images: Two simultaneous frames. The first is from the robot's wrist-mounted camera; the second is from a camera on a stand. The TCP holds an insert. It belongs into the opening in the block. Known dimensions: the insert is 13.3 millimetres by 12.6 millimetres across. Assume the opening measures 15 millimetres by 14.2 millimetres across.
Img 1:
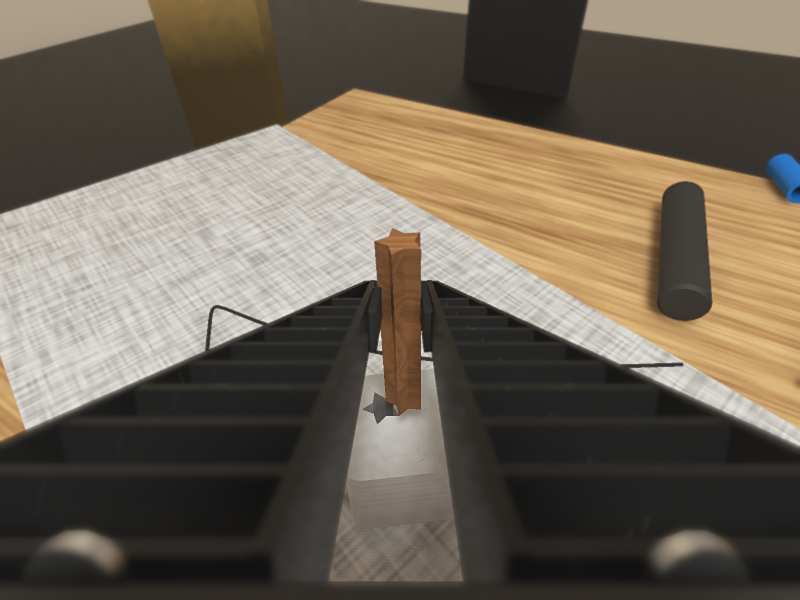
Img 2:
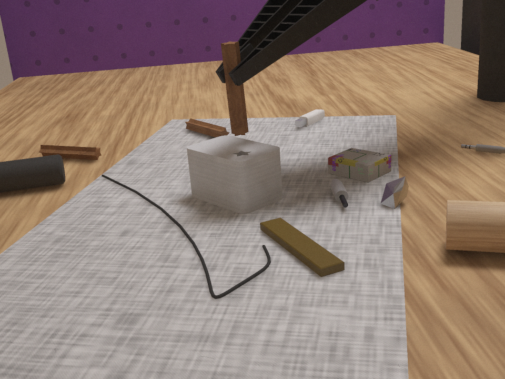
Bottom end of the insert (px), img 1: (405, 400)
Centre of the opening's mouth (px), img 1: (382, 407)
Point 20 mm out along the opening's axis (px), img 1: (379, 375)
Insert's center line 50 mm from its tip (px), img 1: (401, 295)
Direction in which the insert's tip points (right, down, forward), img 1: [0.02, 0.77, 0.64]
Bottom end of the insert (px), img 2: (240, 133)
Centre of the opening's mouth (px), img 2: (242, 153)
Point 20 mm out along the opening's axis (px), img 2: (240, 128)
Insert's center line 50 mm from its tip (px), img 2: (232, 69)
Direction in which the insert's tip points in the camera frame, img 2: [0.10, 0.92, 0.38]
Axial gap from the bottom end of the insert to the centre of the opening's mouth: 1.28 cm
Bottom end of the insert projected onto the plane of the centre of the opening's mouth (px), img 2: (241, 149)
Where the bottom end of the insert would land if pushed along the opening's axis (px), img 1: (405, 419)
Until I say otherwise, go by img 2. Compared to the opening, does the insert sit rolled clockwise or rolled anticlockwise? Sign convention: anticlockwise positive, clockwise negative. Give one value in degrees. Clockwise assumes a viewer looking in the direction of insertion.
-6
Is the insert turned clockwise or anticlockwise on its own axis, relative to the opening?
Clockwise
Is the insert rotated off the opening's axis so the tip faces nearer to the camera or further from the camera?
Further
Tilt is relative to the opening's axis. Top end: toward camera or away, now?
toward
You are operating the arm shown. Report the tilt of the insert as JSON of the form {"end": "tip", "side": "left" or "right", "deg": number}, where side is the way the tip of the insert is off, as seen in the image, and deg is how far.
{"end": "tip", "side": "right", "deg": 2}
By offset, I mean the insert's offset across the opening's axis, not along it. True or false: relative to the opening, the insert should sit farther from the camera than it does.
False
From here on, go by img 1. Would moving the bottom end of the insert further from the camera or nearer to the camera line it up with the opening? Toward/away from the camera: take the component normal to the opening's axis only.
Further
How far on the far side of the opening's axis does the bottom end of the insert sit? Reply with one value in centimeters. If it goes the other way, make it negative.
-0.62
